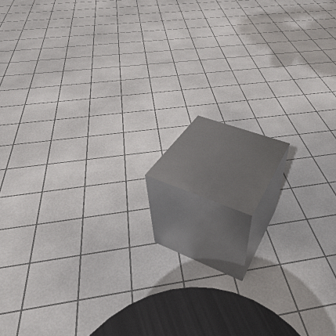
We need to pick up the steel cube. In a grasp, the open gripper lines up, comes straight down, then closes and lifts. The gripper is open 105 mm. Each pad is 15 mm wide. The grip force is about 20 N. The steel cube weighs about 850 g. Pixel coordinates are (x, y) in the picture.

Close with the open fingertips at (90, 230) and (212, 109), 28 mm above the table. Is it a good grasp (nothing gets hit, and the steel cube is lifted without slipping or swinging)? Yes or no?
No
